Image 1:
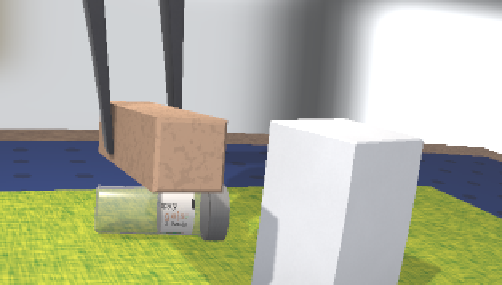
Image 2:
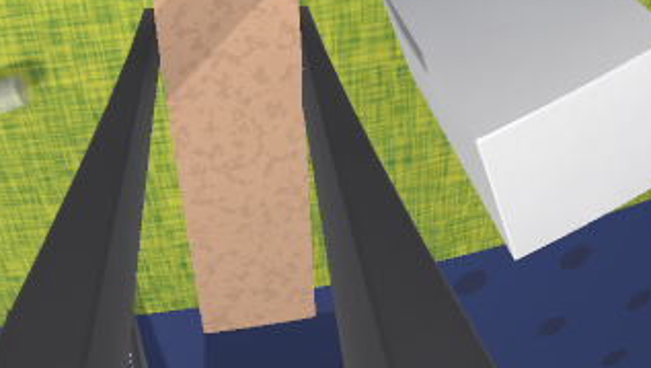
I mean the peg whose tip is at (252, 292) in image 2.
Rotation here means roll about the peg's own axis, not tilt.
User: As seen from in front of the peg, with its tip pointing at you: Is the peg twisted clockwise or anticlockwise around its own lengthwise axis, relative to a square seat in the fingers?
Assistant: Clockwise

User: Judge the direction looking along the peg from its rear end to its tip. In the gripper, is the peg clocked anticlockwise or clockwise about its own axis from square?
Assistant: Anticlockwise

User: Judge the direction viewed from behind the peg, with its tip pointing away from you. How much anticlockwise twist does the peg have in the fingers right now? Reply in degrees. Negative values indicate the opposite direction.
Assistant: 6

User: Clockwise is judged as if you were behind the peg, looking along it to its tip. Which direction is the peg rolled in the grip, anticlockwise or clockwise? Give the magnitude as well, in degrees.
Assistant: 6 degrees anticlockwise
